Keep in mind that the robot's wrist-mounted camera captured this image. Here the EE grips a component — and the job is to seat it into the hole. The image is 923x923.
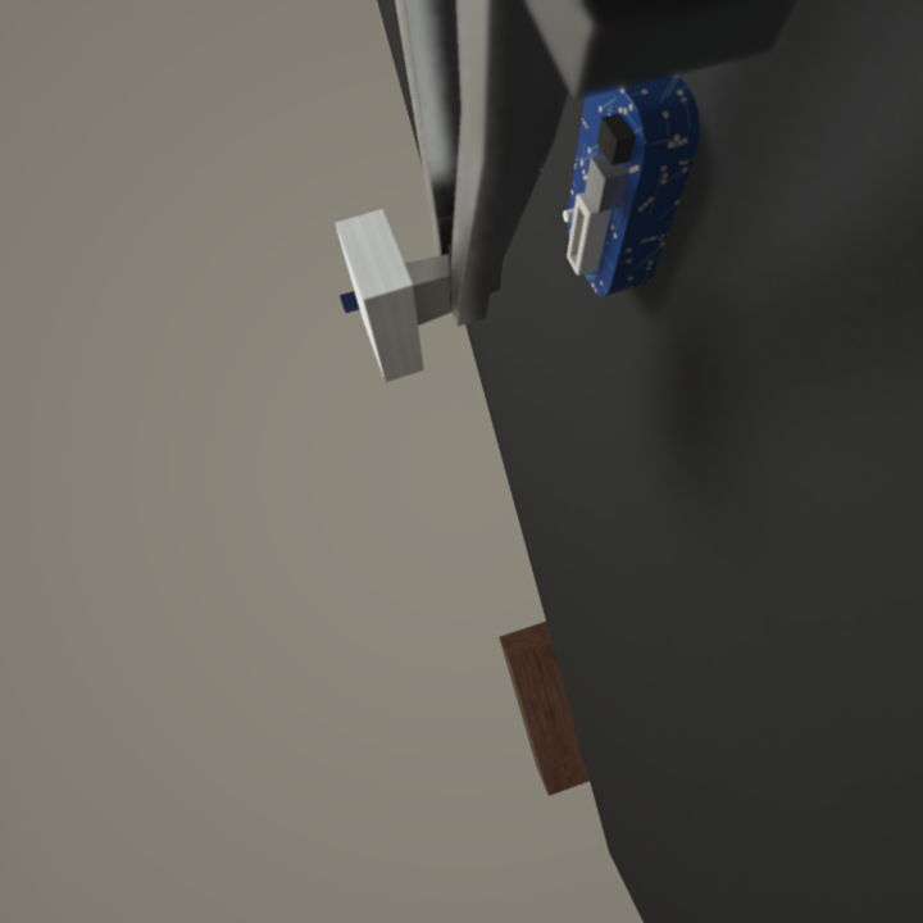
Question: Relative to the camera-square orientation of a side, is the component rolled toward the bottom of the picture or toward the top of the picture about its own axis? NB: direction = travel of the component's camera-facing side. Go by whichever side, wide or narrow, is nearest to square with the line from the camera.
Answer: Up
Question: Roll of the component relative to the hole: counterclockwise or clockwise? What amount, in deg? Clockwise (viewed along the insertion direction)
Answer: 7° clockwise
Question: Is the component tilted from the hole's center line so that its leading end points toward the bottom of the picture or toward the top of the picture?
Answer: Up
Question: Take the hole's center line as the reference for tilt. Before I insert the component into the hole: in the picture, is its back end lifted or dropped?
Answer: Dropped
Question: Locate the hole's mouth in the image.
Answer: [576, 237]
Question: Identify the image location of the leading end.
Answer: [500, 268]
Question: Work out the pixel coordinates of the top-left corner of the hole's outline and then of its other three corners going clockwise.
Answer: [578, 205], [584, 216], [575, 266], [569, 256]
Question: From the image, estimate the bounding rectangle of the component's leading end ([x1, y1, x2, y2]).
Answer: [497, 246, 503, 289]
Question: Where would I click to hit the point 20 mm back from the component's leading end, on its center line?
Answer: [437, 288]
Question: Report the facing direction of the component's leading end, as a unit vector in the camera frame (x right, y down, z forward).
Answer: [0.94, -0.32, 0.11]
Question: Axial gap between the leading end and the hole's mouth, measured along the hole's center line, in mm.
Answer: 26.0 mm
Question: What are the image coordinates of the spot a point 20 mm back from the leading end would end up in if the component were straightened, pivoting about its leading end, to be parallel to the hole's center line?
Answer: [436, 286]
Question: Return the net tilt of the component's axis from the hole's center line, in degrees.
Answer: 2
